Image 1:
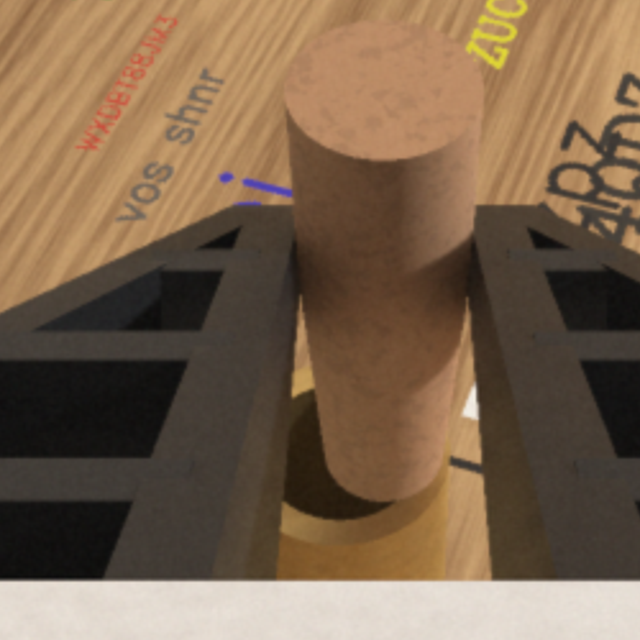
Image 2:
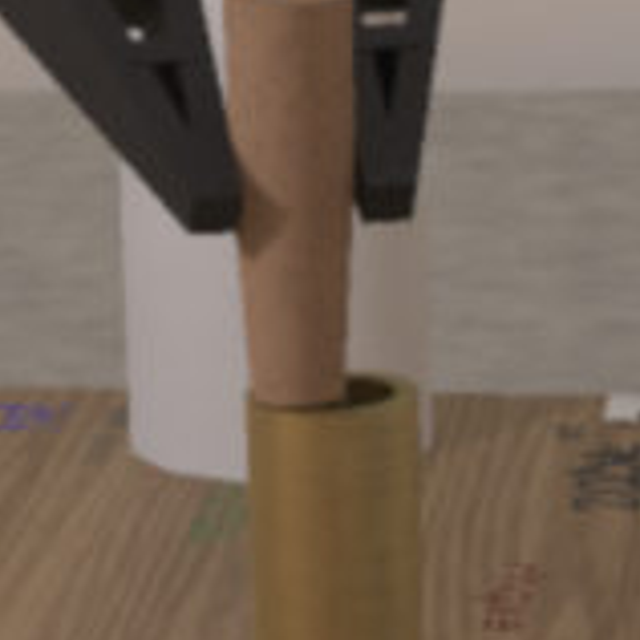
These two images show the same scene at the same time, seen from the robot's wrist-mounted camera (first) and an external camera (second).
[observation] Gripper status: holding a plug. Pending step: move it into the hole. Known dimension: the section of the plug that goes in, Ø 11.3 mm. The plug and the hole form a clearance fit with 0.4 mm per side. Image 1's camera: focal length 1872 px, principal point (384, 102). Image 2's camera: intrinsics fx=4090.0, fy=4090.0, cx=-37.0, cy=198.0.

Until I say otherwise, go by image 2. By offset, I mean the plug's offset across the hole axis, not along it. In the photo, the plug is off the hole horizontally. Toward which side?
The left side
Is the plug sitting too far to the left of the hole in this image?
Yes
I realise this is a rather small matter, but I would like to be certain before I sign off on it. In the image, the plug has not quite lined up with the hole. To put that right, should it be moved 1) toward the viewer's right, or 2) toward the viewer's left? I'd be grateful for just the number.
1
